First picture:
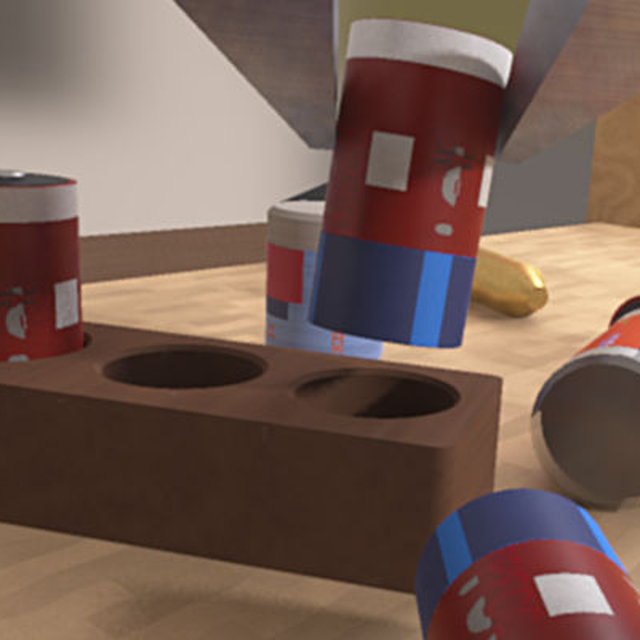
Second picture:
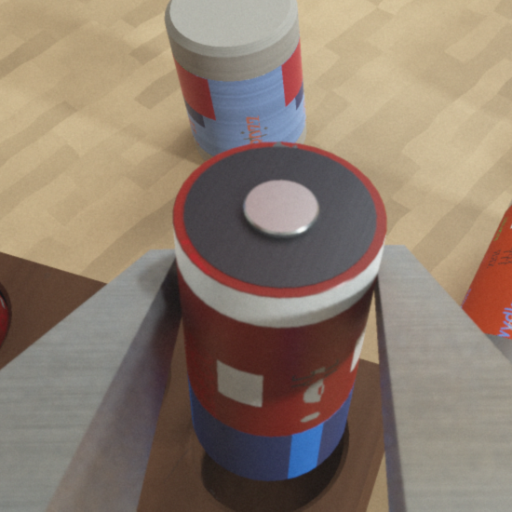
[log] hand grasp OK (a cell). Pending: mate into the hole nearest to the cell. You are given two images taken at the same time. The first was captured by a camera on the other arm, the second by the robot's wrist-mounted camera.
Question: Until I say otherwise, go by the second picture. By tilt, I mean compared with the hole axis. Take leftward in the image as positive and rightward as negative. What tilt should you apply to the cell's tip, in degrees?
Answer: -8°

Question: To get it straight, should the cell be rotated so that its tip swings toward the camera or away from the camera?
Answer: Away from the camera

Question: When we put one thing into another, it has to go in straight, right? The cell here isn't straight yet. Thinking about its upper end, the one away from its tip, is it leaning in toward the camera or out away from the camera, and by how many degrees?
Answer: Out away from the camera, 5 degrees.

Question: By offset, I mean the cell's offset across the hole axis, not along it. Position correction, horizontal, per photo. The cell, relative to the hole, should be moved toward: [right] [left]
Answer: Left

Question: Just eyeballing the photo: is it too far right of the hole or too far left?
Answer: It's too far right.

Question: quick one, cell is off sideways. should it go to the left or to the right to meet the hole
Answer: to the left

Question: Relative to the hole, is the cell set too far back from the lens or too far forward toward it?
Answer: Too far back from the lens, 1 mm.
